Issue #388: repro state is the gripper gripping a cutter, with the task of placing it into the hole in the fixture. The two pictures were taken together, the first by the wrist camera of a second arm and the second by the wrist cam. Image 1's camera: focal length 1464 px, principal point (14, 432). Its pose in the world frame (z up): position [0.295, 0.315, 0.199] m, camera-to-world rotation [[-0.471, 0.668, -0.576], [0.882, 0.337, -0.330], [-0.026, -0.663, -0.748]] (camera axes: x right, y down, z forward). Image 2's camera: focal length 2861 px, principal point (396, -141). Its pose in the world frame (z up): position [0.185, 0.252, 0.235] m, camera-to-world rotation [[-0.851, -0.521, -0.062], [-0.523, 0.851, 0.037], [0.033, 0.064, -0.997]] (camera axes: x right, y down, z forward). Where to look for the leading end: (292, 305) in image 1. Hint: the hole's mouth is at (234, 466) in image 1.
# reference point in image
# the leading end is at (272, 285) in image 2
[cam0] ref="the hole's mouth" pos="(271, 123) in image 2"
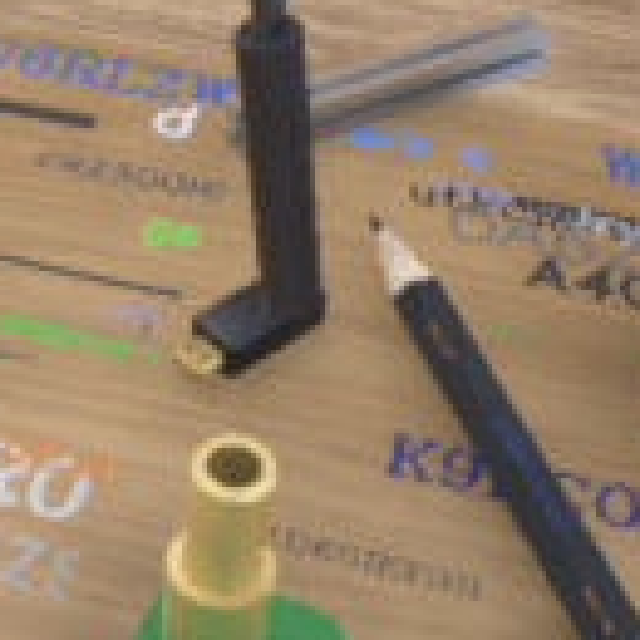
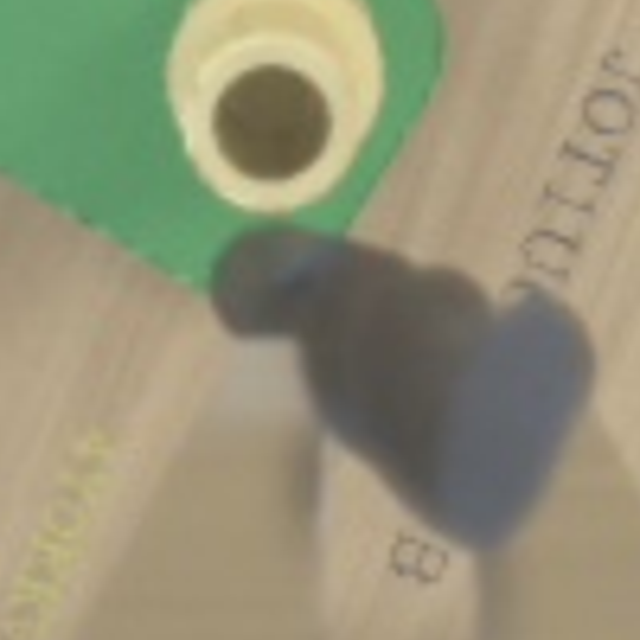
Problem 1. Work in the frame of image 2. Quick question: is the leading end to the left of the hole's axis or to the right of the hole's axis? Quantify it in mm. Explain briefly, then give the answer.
Leading end at (272, 285), hole at (271, 123)
Gap along the axis ≈ 29.0 mm
Pushed straight in, it lands at (277, 191)
Its miss has a component of 5.2 px to the right
Scale that way ≈ 15.21 px/mm
Offset = 5.2 / 15.21 = 0.3 mm
=> Right, 0.3 mm

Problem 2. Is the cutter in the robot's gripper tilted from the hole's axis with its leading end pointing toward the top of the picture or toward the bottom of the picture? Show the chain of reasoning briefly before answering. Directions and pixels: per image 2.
Leading end at (272, 285)
50 mm back along its center line: (373, 343)
If it were straight, that would be at (259, 562)
The difference has a component of 212.0 px toward the top of the picture
At about 25.66 px/mm, that's 212.0 / 25.66 = 8.3 mm
Its tail end leans asin(8.3 / 50) = 10° that way, so its leading end points toward the bottom of the picture
=> Down

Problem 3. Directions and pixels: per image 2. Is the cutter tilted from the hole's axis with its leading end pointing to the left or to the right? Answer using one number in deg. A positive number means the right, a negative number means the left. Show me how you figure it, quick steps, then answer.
Leading end at (272, 285)
50 mm back along its center line: (373, 343)
If it were straight, that would be at (259, 562)
The difference has a component of 114.4 px to the right
At about 26.07 px/mm, that's 114.4 / 26.07 = 4.4 mm
Its tail end leans asin(4.4 / 50) = 5° that way, so its leading end points to the left
=> -5

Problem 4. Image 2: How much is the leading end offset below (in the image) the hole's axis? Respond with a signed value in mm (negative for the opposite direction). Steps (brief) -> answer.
Leading end at (272, 285), hole at (271, 123)
Gap along the axis ≈ 29.0 mm
Pushed straight in, it lands at (277, 191)
Its miss has a component of 67.9 px toward the bottom of the picture
Scale that way ≈ 15.07 px/mm
Offset = 67.9 / 15.07 = 4.5 mm
=> 4.5
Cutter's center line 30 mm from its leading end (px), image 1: (273, 87)
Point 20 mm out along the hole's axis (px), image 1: (248, 362)
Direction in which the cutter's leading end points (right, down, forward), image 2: [-0.12, 0.10, 0.99]
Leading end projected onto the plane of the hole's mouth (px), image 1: (267, 462)

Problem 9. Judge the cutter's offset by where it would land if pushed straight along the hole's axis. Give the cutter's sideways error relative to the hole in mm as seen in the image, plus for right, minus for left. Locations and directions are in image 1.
+4.2 mm

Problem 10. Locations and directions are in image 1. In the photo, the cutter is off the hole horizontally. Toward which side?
The right side
